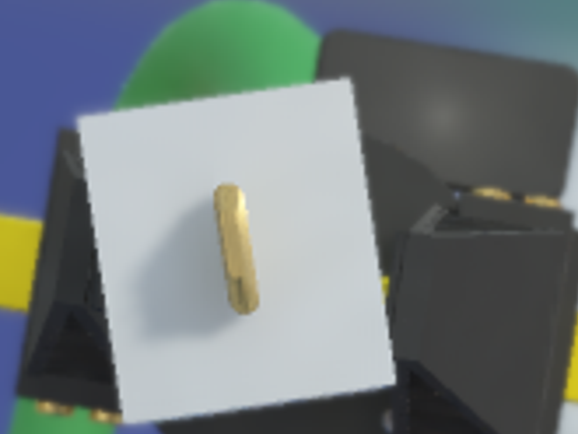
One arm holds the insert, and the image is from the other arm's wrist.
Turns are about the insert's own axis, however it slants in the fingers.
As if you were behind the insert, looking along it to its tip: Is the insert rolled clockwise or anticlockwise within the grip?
Clockwise

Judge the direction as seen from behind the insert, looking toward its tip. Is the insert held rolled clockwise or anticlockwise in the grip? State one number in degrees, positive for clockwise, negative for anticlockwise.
18

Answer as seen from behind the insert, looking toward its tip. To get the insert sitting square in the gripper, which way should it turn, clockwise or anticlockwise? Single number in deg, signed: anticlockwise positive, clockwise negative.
18
